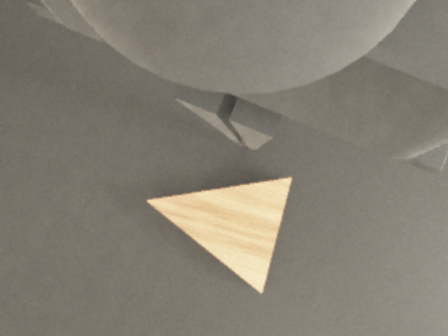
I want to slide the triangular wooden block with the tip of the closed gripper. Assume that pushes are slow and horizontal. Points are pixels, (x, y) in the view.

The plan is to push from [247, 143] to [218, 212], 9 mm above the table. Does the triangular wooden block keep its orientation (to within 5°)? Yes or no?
No
